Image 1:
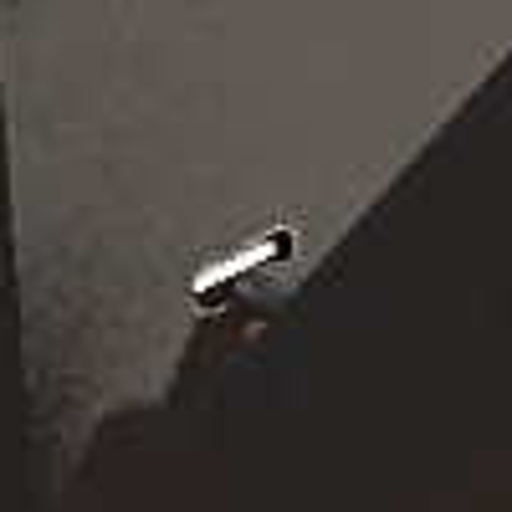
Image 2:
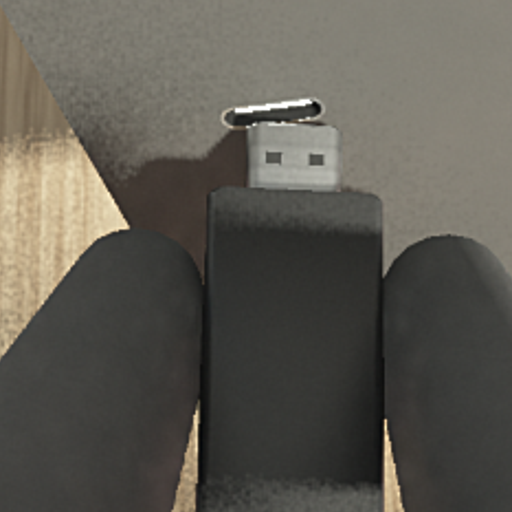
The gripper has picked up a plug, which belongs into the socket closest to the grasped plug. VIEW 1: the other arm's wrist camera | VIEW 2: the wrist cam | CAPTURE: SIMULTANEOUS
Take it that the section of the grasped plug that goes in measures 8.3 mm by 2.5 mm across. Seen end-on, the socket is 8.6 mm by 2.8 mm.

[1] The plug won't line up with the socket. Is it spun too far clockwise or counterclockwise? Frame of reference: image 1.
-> It's spun 13° too far clockwise.
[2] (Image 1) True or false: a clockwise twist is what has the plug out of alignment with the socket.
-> True
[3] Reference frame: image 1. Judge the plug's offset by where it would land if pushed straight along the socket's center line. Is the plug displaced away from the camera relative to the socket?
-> Yes
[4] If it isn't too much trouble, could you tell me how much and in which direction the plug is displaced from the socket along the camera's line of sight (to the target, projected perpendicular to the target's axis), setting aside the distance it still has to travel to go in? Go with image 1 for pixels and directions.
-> 2 mm away from the camera
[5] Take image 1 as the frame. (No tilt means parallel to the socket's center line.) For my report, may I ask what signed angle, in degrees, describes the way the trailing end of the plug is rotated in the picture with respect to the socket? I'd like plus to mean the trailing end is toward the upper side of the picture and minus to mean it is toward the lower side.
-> -10°
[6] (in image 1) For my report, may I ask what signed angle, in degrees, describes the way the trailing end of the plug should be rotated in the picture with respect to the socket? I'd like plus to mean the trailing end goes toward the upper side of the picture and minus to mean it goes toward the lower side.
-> +10°
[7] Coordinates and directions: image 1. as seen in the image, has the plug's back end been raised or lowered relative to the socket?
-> it's been lowered.
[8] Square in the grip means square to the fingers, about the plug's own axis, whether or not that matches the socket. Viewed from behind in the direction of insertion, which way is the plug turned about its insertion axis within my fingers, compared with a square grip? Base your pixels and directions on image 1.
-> Clockwise
